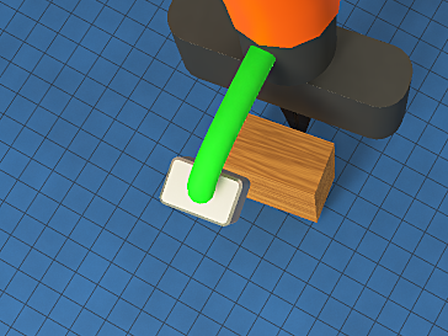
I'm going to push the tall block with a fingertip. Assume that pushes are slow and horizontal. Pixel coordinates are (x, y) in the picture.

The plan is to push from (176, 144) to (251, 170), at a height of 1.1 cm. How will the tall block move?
It slides along with almost no turn.
